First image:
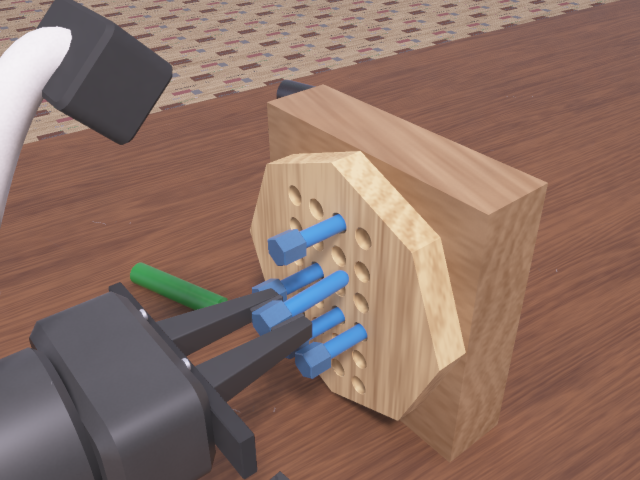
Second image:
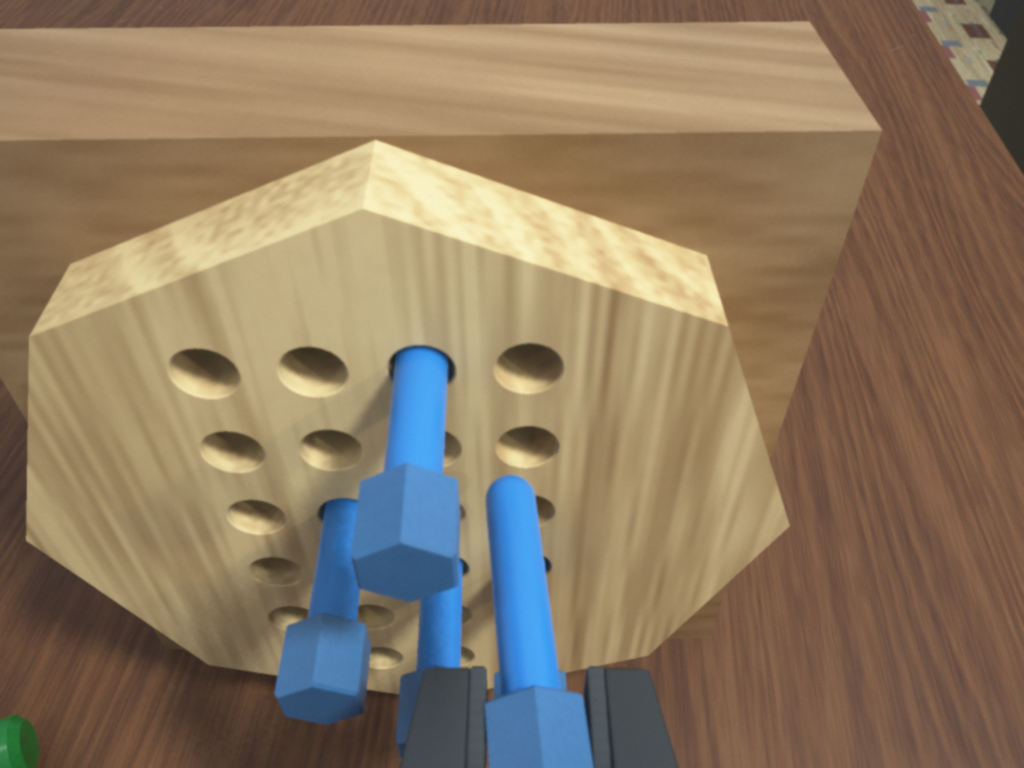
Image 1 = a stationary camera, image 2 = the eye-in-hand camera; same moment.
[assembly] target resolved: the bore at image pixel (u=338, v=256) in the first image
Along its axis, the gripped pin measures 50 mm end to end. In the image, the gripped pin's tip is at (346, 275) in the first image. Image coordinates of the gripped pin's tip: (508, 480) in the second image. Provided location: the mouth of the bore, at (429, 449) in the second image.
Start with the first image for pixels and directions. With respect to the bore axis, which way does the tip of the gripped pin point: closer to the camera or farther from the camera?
farther

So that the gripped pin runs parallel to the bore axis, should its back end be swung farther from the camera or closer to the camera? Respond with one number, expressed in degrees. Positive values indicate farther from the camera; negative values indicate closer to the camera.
2

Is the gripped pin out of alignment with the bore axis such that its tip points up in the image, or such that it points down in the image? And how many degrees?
up, 3°

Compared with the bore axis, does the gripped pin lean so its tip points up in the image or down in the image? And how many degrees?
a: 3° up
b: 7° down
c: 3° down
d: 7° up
a

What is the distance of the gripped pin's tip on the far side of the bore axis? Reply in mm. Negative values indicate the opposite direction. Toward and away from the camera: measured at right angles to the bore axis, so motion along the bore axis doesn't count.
-9

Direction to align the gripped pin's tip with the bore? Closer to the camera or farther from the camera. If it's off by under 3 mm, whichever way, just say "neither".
farther

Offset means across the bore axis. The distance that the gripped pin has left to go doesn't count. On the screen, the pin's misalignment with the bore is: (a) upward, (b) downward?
(b) downward
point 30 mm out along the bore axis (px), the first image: (288, 281)
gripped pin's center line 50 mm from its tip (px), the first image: (261, 326)
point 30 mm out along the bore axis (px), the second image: (419, 609)
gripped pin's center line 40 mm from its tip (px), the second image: (534, 723)
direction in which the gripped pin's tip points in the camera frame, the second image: [-0.09, -0.71, 0.70]
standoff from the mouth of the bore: 6 mm
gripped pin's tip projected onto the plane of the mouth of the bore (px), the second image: (507, 450)
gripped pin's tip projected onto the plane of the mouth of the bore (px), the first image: (357, 269)
